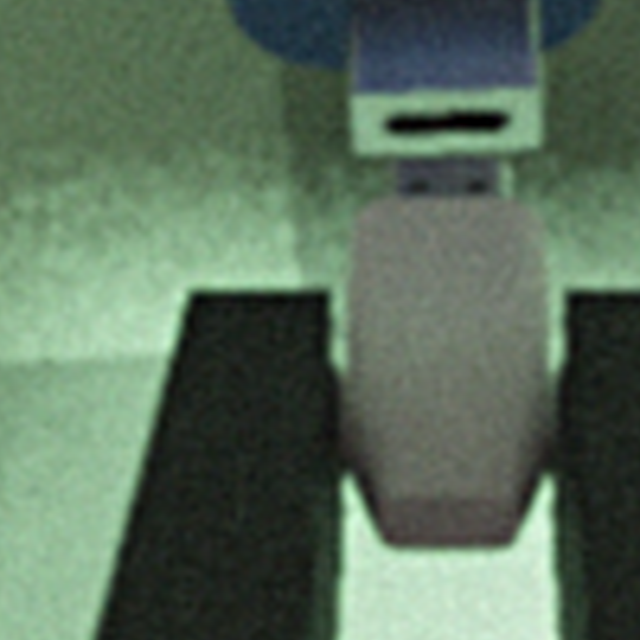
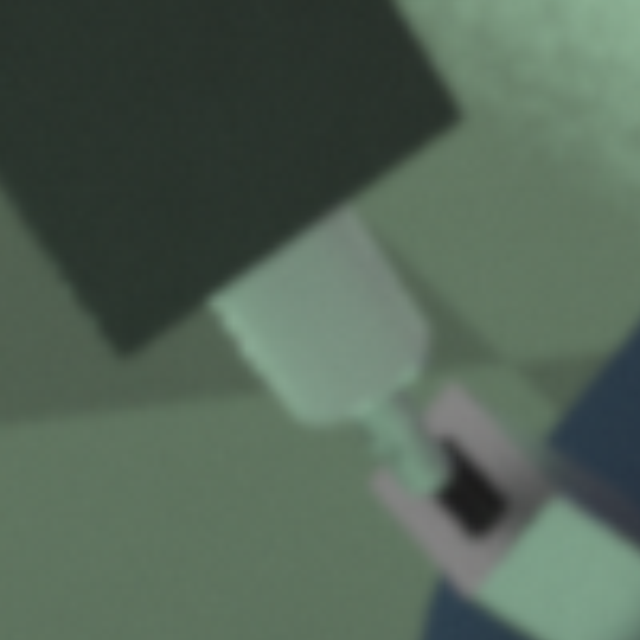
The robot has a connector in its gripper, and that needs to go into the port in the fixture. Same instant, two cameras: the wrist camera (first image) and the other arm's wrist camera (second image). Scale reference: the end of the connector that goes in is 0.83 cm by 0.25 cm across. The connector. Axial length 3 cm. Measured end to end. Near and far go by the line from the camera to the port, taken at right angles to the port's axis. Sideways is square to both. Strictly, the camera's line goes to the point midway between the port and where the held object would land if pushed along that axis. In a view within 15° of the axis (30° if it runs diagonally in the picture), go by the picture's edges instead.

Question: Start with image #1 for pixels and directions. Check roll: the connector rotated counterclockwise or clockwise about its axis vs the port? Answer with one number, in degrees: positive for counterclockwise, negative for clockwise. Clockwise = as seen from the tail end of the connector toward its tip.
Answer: -1

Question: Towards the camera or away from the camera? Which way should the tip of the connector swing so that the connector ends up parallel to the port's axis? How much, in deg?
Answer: 19° towards

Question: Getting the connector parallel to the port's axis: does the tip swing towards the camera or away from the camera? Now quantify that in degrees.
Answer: 19° towards

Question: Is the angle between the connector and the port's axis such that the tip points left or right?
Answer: right

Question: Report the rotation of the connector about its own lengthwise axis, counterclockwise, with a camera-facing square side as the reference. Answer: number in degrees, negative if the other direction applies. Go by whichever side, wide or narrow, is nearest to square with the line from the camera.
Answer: 0
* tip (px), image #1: (448, 170)
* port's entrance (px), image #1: (447, 123)
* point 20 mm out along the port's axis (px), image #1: (459, 397)
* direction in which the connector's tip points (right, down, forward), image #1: [0.00, -0.75, 0.66]
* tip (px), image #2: (407, 452)
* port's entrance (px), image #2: (461, 488)
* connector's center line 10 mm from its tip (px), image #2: (310, 302)
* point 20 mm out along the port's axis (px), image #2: (164, 293)
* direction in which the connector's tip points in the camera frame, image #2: [0.54, 0.64, 0.55]
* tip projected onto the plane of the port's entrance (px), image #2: (460, 487)
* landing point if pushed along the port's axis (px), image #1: (445, 123)

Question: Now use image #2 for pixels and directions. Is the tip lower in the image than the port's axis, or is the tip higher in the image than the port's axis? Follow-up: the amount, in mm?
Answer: 0.0 mm

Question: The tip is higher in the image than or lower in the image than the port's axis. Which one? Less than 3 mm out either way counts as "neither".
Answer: neither
